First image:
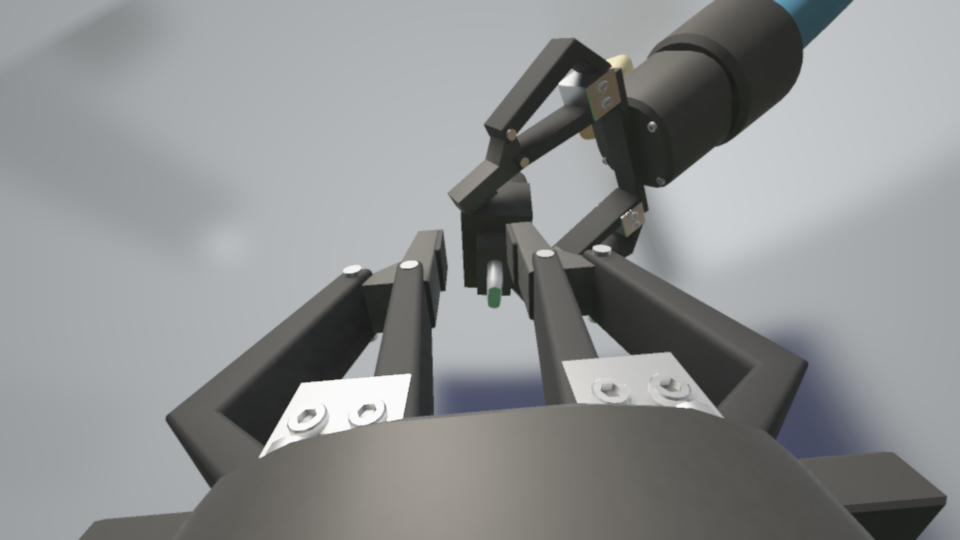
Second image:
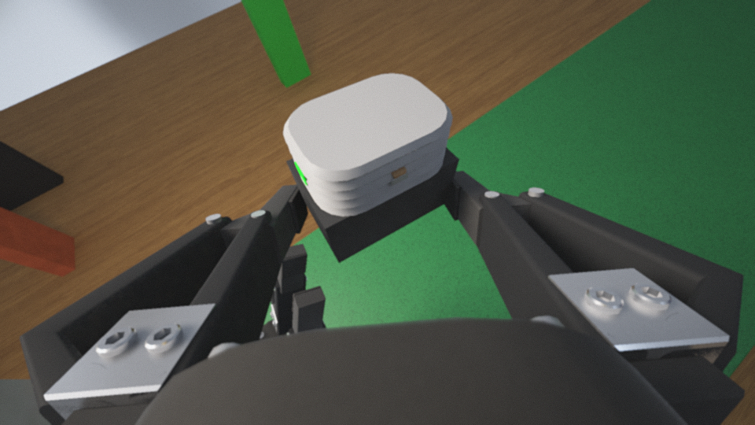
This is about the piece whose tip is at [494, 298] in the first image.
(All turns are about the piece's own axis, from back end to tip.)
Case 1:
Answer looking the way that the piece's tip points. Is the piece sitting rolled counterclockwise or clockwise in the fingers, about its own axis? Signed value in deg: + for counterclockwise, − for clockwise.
27

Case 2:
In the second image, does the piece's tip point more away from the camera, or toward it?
away

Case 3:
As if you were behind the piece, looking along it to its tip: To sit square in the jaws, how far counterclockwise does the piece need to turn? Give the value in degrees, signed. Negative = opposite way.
-27
